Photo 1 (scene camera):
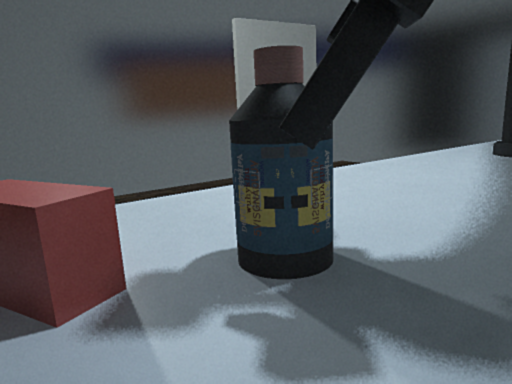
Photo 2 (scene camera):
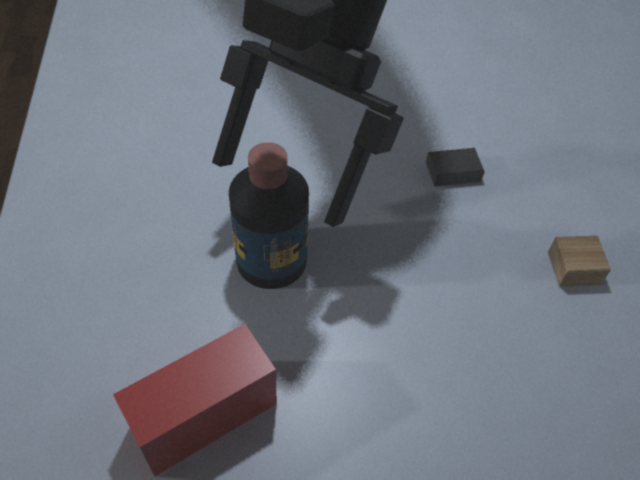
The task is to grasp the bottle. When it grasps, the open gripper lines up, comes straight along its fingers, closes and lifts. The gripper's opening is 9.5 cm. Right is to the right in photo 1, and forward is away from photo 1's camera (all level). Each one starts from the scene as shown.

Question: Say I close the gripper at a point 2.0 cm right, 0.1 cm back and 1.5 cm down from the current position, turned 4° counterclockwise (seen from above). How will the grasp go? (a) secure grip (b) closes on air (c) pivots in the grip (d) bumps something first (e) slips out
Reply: e

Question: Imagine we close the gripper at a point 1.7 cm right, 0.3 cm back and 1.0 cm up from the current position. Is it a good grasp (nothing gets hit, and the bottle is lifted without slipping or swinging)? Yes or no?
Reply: No

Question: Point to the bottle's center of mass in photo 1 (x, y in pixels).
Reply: (282, 178)

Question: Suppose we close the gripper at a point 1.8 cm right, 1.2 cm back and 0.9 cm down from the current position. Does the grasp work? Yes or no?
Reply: No

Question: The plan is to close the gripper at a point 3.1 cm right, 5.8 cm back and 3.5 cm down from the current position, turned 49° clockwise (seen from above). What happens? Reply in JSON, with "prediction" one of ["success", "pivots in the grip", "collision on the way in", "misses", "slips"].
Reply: {"prediction": "misses"}

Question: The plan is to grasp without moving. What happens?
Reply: It's held firmly, and lifts cleanly.

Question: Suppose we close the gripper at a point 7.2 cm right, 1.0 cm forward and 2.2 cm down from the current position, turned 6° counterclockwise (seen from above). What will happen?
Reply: The fingers miss it, and close on air.
